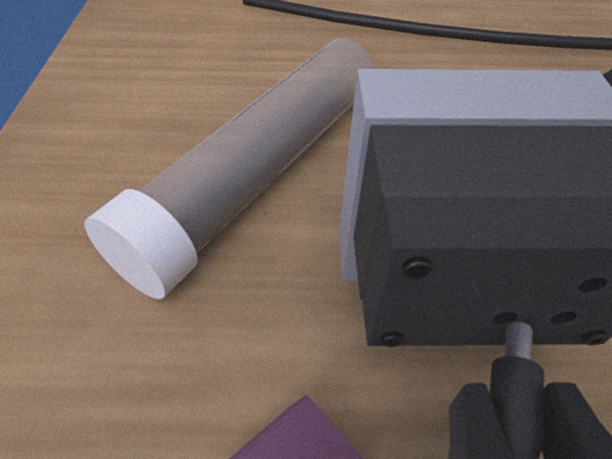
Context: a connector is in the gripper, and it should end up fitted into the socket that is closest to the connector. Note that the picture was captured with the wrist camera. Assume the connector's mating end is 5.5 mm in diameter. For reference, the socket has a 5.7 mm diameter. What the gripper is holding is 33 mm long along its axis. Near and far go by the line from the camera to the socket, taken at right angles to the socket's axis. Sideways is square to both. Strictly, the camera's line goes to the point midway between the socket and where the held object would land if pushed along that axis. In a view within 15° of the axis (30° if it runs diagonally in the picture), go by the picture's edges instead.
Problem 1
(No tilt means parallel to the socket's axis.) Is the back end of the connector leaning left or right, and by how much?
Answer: Left, 17.4°
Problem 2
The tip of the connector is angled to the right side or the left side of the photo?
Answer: It is angled to the right side.
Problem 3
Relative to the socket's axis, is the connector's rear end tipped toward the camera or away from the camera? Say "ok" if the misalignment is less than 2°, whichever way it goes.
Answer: Toward
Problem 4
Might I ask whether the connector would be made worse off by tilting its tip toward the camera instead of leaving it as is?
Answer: No
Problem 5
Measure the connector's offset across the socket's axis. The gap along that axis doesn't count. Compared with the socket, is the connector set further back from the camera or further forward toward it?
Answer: Further back
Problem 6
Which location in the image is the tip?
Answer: (519, 326)
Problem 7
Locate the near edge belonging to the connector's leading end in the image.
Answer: (518, 321)
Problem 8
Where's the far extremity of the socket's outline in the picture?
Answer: (506, 323)
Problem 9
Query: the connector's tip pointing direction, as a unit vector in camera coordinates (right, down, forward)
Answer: [0.32, -0.73, 0.61]
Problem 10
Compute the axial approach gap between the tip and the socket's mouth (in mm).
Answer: 2 mm
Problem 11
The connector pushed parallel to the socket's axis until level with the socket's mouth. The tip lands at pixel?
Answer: (517, 319)
